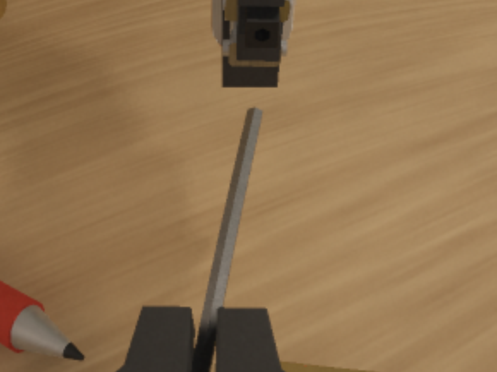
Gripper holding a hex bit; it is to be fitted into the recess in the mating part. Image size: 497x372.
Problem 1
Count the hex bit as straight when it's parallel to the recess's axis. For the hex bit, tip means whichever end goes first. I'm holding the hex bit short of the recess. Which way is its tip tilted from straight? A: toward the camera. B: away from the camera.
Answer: A

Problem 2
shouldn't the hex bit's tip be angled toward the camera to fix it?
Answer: no

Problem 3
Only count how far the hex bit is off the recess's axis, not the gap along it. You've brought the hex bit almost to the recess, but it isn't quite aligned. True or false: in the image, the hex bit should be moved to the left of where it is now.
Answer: False

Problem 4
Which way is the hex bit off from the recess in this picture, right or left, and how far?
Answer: Left, 1.8 mm

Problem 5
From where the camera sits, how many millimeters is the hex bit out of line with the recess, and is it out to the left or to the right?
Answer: 1.8 mm, to the left

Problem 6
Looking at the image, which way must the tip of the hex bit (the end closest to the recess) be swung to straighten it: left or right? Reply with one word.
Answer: left

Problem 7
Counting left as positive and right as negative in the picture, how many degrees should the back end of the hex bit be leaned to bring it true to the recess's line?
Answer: -11°

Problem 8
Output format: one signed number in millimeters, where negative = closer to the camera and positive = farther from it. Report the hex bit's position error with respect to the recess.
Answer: 6.8
